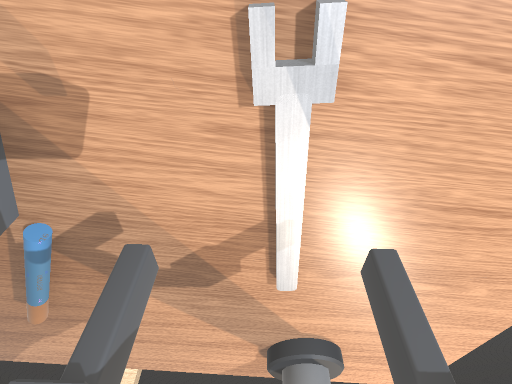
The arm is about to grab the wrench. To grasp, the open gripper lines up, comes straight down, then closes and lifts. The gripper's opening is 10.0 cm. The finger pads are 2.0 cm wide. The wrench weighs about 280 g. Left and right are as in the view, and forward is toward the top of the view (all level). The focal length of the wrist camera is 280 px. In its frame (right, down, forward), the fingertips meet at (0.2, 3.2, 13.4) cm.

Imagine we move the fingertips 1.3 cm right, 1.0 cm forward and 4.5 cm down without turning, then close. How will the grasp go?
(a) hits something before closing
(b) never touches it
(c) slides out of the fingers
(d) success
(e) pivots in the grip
d

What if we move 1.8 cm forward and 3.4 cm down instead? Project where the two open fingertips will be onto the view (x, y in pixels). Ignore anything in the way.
(166, 183) and (355, 186)

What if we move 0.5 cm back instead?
(158, 263) and (361, 267)

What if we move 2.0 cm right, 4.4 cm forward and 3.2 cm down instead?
(196, 142) and (414, 145)

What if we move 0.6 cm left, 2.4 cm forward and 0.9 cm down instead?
(136, 206) and (358, 210)

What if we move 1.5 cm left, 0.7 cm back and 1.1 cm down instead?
(136, 245) and (326, 249)

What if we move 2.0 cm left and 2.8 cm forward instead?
(91, 213) and (331, 218)
